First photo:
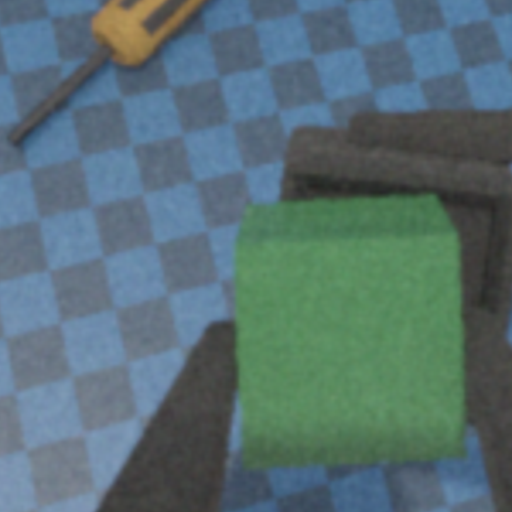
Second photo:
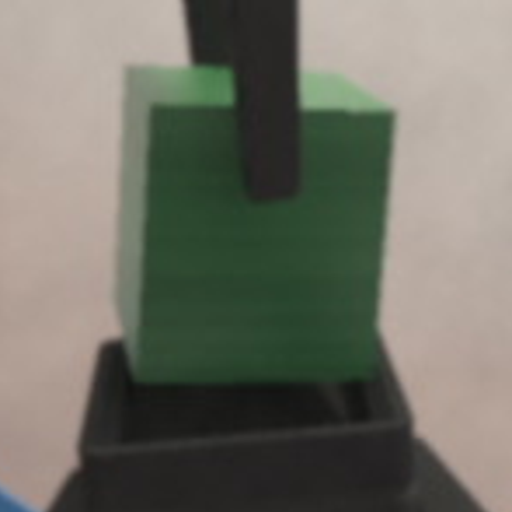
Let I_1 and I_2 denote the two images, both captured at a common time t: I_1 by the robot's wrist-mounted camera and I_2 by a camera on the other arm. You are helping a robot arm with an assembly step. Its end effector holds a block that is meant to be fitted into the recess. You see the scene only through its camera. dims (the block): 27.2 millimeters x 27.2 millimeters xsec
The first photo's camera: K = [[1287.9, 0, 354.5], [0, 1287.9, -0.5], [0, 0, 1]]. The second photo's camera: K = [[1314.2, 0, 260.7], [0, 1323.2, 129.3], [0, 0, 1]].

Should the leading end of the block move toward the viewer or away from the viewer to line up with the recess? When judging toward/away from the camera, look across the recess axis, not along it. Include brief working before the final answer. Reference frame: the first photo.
The first photo: leading end at [345, 293], recess at [391, 289]
The second photo: leading end at [235, 338], recess at [241, 377]
Let g be the gap along the axis, d the offset away from the first photo's camera, and s the offset to the right in the first photo
s ≈ -6.8 mm
In the first photo it looks -0.1 mm out along the axis: 0.36 g + 0.93 d + 0.05 s = -0.1
In the second photo it looks 4.7 mm out along the axis: 0.93 g - 0.06 d - 0.36 s = 4.7
Solving: g = 2.4 mm, d = -0.7 mm
Final answer: away
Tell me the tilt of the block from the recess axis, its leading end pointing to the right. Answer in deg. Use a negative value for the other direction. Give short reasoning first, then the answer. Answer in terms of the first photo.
Leading end at [345, 293]
30 mm back along its center line: [350, 349]
If it were straight, that would be at [344, 382]
The difference has a component of 7.2 px to the right
At about 8.2 px/mm, that's 7.2 / 8.2 = 0.9 mm
Its rear end leans asin(0.9 / 30) = 2° that way, so its leading end points to the left
Final answer: -2
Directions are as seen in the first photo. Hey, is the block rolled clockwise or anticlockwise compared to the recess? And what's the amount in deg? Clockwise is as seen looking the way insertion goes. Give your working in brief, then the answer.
Across its leading end, its midline runs from [251, 297] to [438, 288]
Matched to the recess, that would run from [251, 283] to [438, 302]
So it's rolled about 9° anticlockwise
Final answer: anticlockwise, 9°
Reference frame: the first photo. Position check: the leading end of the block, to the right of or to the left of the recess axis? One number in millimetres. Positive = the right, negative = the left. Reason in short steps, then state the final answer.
Leading end at [345, 293], recess at [391, 289]
Gap along the axis ≈ 2.4 mm
Pushed straight in, it lands at [345, 286]
Its miss has a component of 46.0 px to the left
Scale that way ≈ 6.8 px/mm
Offset = 46.0 / 6.8 = 6.8 mm
Final answer: -6.8
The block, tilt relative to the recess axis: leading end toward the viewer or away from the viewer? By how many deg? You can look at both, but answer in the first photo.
away, 8°
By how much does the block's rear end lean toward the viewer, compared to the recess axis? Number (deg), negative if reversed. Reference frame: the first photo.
8
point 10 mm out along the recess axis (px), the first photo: [393, 315]
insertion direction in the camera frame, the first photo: [-0.01, -0.14, 0.99]
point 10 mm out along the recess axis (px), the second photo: [234, 295]
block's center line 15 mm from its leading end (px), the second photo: [242, 218]
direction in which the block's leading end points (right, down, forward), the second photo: [-0.06, 0.98, 0.19]
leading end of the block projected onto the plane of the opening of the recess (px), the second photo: [236, 357]
